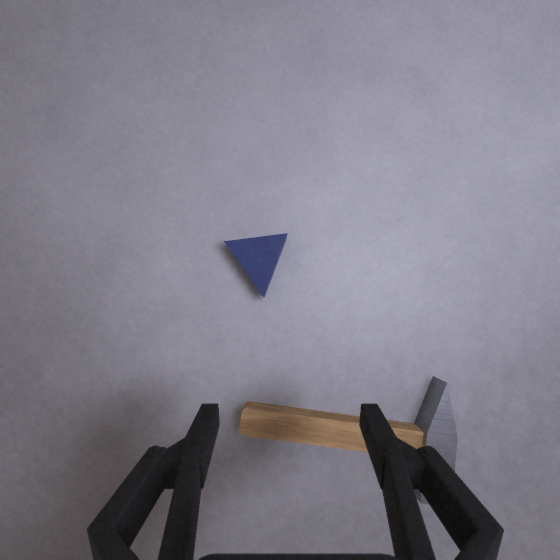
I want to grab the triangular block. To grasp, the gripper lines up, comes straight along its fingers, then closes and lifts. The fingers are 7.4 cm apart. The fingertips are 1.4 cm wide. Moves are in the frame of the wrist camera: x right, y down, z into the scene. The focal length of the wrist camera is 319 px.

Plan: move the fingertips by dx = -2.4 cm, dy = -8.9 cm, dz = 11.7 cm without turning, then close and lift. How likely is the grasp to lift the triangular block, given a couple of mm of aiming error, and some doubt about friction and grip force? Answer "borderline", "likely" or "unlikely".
borderline

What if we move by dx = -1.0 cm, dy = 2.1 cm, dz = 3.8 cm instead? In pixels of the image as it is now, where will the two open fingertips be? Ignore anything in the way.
(214, 422) and (330, 422)

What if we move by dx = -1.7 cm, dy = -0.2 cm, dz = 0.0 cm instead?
(186, 410) and (327, 410)

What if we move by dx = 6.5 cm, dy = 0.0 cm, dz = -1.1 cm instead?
(346, 424) and (497, 424)

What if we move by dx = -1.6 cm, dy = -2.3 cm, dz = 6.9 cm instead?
(215, 344) and (315, 344)
